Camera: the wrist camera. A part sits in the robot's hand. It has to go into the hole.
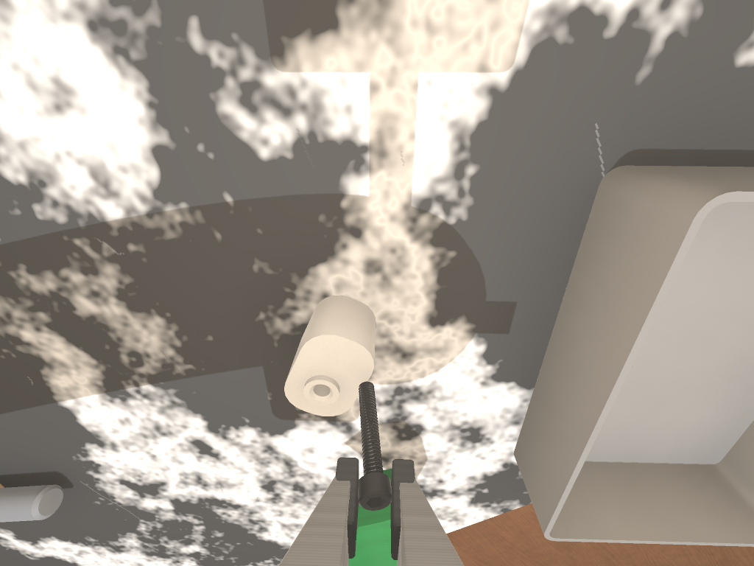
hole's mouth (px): (321, 393)
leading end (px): (366, 386)
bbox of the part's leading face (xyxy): [358, 381, 373, 392]
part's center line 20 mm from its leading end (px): (370, 433)
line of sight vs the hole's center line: 48 degrees
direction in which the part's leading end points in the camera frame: [-0.09, -0.48, 0.87]
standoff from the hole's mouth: 1.6 mm
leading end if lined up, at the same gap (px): (320, 396)
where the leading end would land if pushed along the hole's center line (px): (366, 383)

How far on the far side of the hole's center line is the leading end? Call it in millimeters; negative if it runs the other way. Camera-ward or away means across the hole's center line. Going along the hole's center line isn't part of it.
-8.1

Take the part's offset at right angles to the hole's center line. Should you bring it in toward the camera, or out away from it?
Out away from it

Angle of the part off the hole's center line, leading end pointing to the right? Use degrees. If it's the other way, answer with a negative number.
-6

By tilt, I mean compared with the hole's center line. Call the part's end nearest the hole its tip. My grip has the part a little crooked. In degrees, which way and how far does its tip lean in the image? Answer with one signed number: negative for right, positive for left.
6°

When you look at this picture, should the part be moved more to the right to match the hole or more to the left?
left

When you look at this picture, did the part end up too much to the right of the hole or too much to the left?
right
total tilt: 6 degrees
